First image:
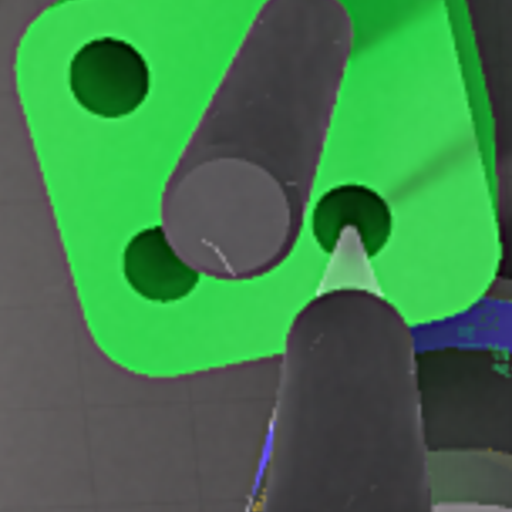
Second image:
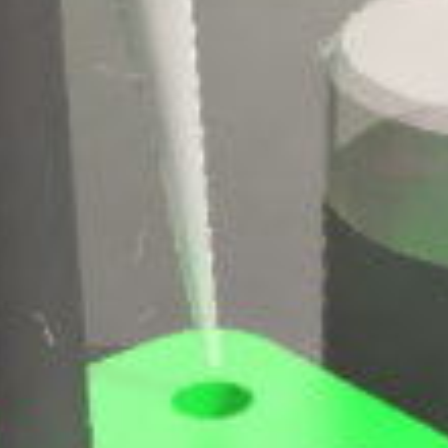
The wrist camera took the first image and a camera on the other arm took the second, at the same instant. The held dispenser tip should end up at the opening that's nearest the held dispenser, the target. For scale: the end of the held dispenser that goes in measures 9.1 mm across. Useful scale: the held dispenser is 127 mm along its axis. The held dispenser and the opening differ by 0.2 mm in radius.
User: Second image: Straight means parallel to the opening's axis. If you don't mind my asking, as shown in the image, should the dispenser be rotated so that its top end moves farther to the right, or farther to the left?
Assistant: Its top end should move 7° farther to the right.

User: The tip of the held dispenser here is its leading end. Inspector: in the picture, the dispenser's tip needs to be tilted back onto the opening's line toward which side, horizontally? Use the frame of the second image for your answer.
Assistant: Left

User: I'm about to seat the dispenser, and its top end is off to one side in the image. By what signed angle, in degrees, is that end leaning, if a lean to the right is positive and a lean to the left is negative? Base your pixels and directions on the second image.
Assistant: -7°
